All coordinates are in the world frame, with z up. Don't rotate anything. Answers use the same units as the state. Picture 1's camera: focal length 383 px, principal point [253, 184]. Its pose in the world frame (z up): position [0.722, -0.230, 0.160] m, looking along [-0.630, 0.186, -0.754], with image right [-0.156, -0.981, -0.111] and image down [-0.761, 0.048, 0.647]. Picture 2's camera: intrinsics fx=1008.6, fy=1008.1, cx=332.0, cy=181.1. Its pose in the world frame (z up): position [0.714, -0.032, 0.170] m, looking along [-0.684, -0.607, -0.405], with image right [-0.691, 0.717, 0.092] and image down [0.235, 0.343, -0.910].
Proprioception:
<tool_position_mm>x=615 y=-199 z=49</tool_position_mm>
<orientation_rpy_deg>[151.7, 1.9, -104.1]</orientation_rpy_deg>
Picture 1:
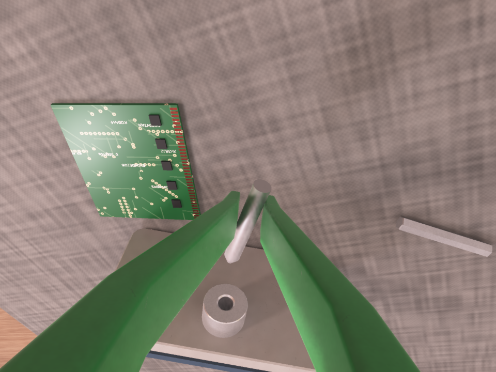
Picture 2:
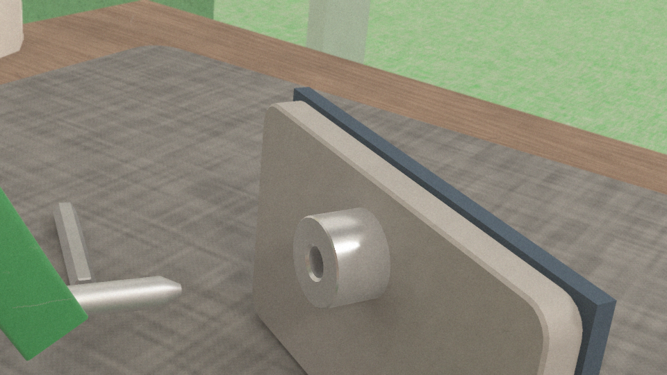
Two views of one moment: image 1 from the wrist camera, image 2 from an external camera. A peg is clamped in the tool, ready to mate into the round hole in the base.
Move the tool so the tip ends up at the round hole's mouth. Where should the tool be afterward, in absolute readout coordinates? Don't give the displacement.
x=581 y=-190 z=49
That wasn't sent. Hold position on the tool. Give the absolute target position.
x=615 y=-199 z=49
